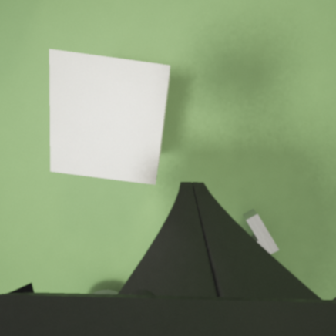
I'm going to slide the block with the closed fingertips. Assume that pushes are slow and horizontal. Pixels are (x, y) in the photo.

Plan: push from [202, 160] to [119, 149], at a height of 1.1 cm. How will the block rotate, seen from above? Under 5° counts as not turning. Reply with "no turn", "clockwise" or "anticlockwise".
clockwise
